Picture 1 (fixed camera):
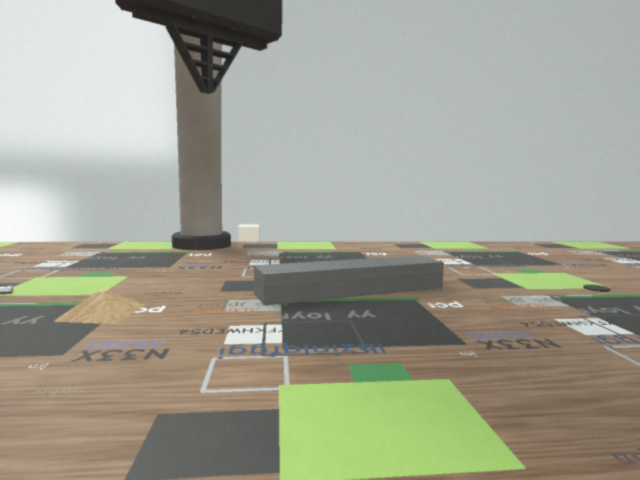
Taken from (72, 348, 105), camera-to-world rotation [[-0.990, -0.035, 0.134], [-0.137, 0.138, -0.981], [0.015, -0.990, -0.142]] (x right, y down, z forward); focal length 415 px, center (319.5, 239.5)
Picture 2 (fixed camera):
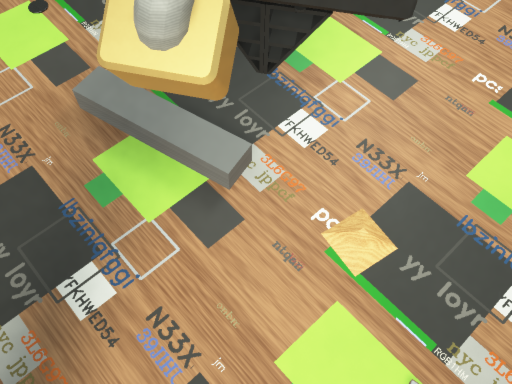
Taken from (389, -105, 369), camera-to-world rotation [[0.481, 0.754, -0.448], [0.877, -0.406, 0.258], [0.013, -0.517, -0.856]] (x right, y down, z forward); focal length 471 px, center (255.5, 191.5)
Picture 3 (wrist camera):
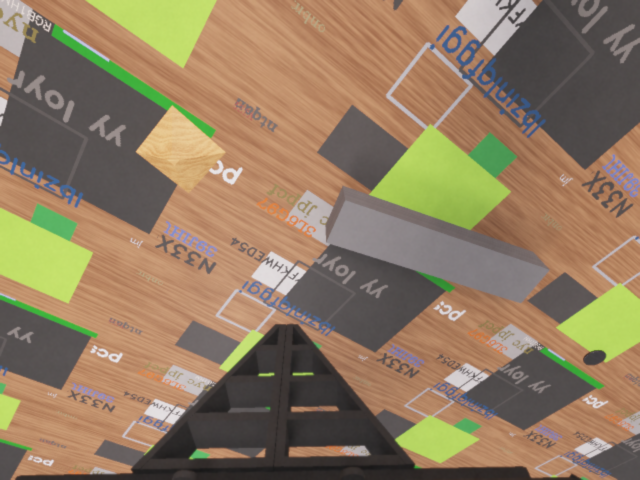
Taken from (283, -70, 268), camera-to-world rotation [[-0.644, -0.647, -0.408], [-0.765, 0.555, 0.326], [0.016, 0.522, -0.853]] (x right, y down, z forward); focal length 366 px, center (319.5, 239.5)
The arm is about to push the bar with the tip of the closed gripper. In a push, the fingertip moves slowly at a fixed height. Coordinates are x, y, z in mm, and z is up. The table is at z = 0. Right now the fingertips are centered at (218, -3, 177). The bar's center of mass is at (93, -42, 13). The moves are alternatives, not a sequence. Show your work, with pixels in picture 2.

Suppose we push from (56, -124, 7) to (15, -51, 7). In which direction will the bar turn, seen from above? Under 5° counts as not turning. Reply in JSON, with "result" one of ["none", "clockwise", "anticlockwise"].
Center of mass: (161, 124)
Path: (67, 134) to (124, 80)
Looking along the push, its line passes 73 mm left of the center of mass.
Pushing on the left turns it clockwise.
Answer: {"result": "clockwise"}

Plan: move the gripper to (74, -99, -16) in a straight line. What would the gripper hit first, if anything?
Path of the gripper's tip: (265, 67) to (105, 152)
Height above the table: 177 mm to -16 mm
After 239 mm, a finger hits the table at (114, 143).
Answer: The table

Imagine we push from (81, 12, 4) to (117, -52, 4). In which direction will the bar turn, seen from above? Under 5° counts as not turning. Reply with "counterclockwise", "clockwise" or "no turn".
Center of mass: (161, 124)
Path: (206, 103) to (162, 151)
Looking along the push, its line passes 16 mm left of the center of mass.
Pushing on the left turns it clockwise.
Answer: clockwise

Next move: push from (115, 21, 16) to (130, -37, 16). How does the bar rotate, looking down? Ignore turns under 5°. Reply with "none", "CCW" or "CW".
Center of mass: (161, 124)
Path: (229, 114) to (180, 148)
Looking along the push, its line passes 37 mm left of the center of mass.
Pushing on the left turns it clockwise.
Answer: CW

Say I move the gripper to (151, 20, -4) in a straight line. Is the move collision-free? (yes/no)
Path of the gripper's tip: (265, 67) to (245, 154)
Height above the table: 177 mm to -4 mm
After 162 mm, a finger hits the bar at (244, 140).
Answer: no

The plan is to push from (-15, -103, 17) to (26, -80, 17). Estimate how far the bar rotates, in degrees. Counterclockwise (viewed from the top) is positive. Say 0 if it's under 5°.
Center of mass: (161, 124)
Path: (63, 72) to (98, 90)
Looking along the push, its line passes 1 mm right of the center of mass.
That leaves almost no lever to turn it.
Answer: 0
